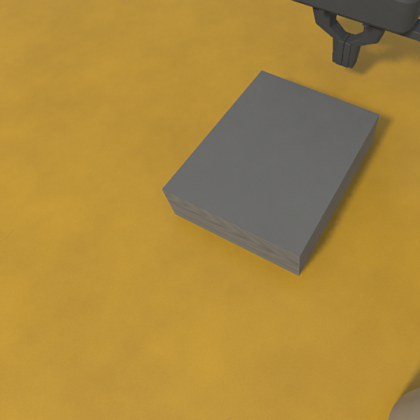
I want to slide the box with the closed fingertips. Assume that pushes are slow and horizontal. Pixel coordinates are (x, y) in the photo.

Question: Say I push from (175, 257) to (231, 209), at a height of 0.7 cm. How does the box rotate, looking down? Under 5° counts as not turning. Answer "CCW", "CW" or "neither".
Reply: neither
